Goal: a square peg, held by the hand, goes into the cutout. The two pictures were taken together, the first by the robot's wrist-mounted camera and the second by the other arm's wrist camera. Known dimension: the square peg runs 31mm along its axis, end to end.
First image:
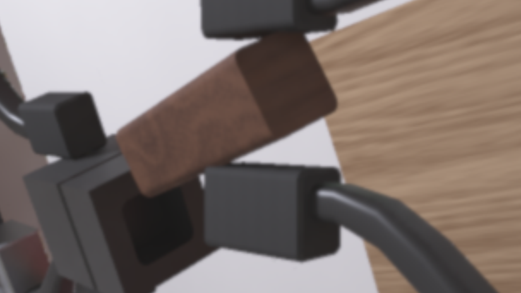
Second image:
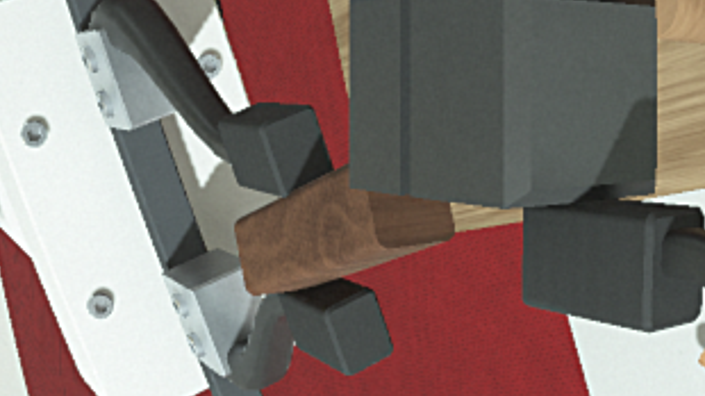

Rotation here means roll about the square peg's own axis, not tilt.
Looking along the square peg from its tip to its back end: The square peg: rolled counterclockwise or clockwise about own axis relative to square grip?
clockwise
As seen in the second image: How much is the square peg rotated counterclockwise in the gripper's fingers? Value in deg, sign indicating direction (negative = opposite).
-19
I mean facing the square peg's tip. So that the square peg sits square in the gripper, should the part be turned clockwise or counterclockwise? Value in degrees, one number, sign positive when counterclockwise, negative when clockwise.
19
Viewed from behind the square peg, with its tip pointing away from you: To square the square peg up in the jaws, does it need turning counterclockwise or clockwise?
clockwise
